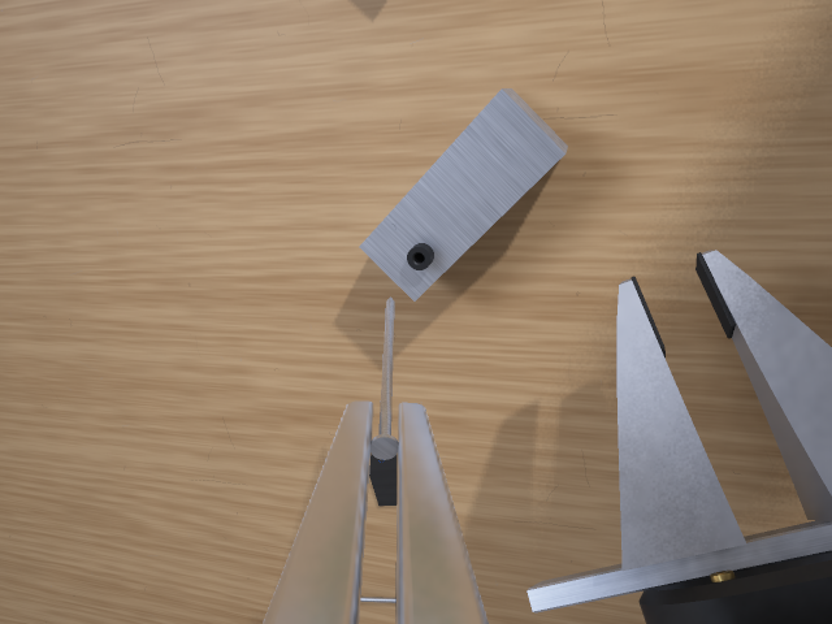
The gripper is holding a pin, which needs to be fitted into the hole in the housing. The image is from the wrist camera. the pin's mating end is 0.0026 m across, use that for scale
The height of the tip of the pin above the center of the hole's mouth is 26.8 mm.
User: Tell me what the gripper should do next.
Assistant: Tilt the pin's tail end 16.4 degrees to the left and 5.4 degrees toward the top of the picture, pivoting on its tip. Shift the pin 1.9 mm to the right and 5.4 mm toward the top of the picture. Then guide it straight in.

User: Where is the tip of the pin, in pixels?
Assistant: (390, 297)

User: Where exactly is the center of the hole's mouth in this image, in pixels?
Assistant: (418, 258)

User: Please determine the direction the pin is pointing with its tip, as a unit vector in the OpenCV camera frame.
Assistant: [-0.02, -0.44, 0.90]

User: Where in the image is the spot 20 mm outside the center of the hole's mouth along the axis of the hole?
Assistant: (402, 275)

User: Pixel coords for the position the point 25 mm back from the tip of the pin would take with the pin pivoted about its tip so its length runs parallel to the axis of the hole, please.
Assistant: (362, 326)

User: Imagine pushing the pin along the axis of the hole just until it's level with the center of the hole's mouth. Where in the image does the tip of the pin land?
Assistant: (413, 273)
